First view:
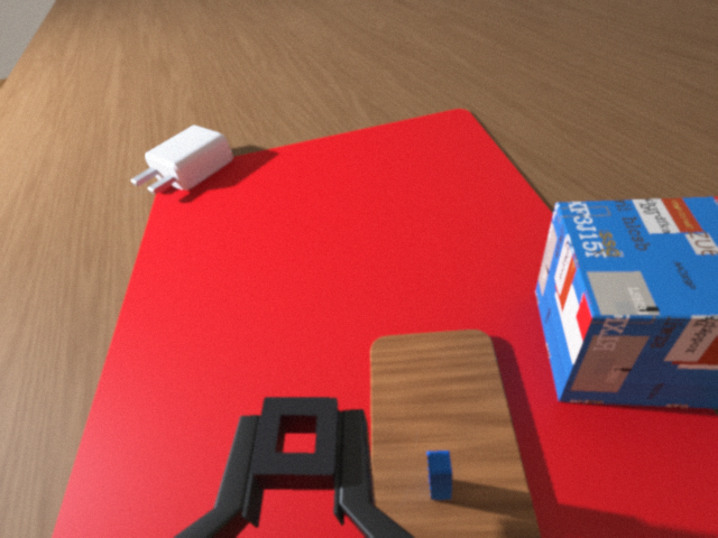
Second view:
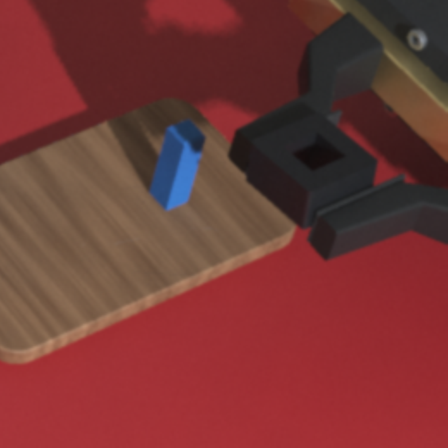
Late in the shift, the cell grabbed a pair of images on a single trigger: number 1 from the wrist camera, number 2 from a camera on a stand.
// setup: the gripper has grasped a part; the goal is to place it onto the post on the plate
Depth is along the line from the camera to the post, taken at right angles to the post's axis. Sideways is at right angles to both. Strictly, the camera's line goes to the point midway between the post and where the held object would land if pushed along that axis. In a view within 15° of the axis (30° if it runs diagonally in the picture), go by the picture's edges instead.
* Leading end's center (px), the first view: (301, 451)
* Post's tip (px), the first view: (439, 461)
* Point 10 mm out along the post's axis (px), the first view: (439, 447)
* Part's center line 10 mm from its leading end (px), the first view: (297, 435)
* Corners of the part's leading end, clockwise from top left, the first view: (270, 415), (339, 416), (336, 490), (258, 490)
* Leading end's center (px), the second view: (307, 190)
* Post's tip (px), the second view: (187, 130)
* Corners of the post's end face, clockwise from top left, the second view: (171, 126), (189, 119), (202, 133), (185, 141)
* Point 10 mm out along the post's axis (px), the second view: (195, 101)
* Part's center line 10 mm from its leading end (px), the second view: (313, 156)
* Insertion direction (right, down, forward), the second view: [-0.05, 0.71, 0.70]
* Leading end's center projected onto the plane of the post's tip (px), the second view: (292, 235)
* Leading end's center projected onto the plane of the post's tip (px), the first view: (313, 471)

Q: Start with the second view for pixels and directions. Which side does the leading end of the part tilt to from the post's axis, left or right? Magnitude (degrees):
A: 6 deg right

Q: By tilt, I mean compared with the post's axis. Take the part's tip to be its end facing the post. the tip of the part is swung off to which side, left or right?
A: right

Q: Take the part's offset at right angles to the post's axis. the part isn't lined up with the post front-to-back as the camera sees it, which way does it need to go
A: back, away from the camera

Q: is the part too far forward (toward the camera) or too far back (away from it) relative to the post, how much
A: too far forward, 22.8 mm

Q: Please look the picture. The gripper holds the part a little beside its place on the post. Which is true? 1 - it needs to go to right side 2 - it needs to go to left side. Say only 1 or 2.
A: 2
